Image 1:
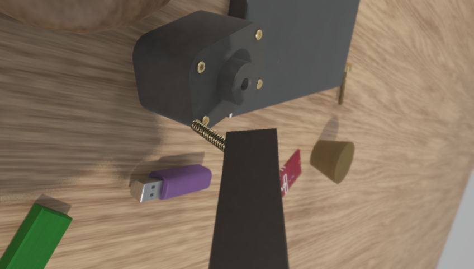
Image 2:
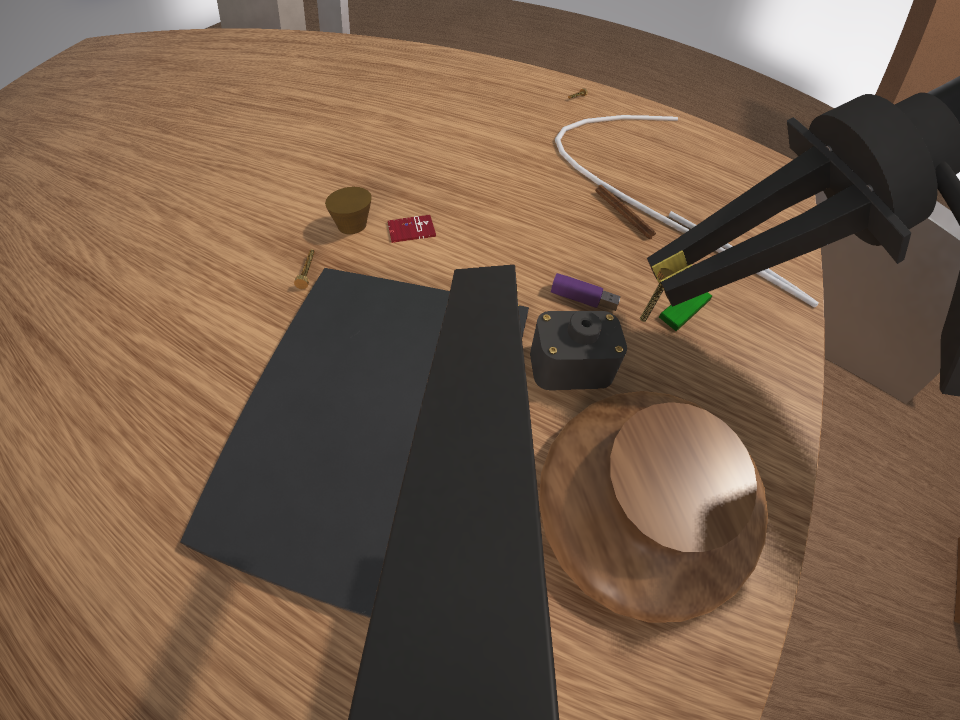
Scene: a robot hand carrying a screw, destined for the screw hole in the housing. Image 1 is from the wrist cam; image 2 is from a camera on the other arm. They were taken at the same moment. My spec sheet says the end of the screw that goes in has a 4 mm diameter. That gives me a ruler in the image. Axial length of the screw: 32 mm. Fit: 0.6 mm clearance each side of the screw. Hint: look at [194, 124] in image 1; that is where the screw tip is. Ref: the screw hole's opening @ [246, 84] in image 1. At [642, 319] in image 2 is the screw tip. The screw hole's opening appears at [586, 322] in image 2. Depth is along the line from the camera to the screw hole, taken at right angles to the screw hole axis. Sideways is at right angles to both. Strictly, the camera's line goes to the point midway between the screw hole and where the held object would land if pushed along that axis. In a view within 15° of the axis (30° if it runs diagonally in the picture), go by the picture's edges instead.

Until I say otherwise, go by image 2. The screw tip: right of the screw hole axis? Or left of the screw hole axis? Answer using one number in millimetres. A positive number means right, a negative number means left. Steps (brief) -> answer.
Leading end at [642, 319], screw hole at [586, 322]
Gap along the axis ≈ 1.4 mm
Pushed straight in, it lands at [641, 321]
Its miss has a component of 51.3 px right
Scale that way ≈ 1.88 px/mm
Offset = 51.3 / 1.88 = 27.3 mm
Final answer: 27.3
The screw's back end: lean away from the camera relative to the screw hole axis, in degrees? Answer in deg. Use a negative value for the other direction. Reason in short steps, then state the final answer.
If it were straight, the screw would be seen about 46° from end-on
It's seen about 57° from end-on
Its back end leans 57 - 46 = 11° farther from the camera, so its leading end points closer to the camera
Final answer: 11
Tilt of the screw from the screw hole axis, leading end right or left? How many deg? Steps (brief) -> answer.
Leading end at [642, 319]
30 mm back along its center line: [666, 276]
If it were straight, that would be at [660, 280]
The difference has a component of 5.6 px right
At about 1.99 px/mm, that's 5.6 / 1.99 = 2.8 mm
Its back end leans asin(2.8 / 30) = 5° that way, so its leading end points left
Final answer: 5° left
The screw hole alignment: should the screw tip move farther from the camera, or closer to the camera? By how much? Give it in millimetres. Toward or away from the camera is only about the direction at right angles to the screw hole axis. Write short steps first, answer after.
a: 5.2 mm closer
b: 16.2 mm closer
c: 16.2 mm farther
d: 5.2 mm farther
Image 2: leading end at [642, 319], screw hole at [586, 322]
Image 1: leading end at [194, 124], screw hole at [246, 84]
Let g be the gap along the axis, d the offset away from image 2's camera, and s the offset to the right in image 2
s ≈ 27.2 mm
In image 2 it looks 11.3 mm out along the axis: 0.69 g + 0.73 d - 0.06 s = 11.3
In image 1 it looks 17.6 mm across the axis (down is positive): 1.0 d + 0.05 s = 17.6
Solving: g = 1.6 mm, d = 16.2 mm
Final answer: b
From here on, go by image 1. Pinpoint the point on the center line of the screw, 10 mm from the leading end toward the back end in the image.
[214, 138]
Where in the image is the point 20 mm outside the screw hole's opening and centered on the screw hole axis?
[291, 98]
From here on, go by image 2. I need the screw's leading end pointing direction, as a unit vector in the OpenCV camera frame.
[-0.21, 0.67, 0.71]
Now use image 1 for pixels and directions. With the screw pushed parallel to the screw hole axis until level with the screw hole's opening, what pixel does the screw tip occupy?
[191, 123]
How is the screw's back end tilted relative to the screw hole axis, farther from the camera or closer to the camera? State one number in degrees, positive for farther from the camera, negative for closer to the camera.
-4
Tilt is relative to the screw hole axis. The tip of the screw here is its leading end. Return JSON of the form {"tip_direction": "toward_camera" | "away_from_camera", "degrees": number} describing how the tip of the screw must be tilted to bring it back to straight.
{"tip_direction": "toward_camera", "degrees": 4}
